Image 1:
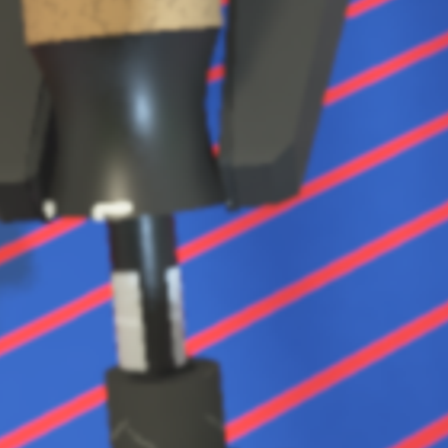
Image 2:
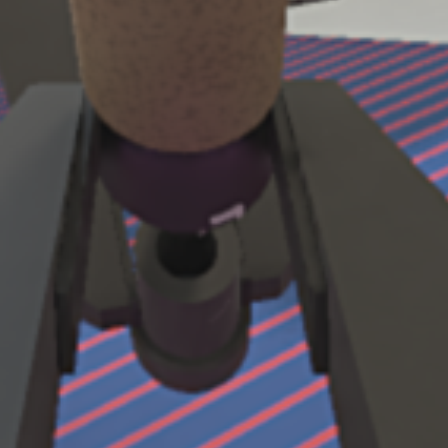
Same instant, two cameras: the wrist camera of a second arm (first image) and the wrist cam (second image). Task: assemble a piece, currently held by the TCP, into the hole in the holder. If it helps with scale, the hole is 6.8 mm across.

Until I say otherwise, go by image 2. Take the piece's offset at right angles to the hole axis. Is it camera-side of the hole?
No.
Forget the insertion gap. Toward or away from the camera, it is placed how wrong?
Too far away from the camera
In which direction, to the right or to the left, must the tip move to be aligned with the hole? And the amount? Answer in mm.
0 mm
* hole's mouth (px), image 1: (161, 369)
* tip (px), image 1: (153, 362)
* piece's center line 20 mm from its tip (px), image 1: (134, 153)
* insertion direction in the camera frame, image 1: [0.09, 0.99, 0.06]
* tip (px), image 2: (186, 209)
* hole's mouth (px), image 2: (186, 248)
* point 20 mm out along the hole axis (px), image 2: (183, 160)
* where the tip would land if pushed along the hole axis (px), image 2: (186, 216)
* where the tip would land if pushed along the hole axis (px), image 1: (154, 378)
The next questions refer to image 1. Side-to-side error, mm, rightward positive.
-1 mm
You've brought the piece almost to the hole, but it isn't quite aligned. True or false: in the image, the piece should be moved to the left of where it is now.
False
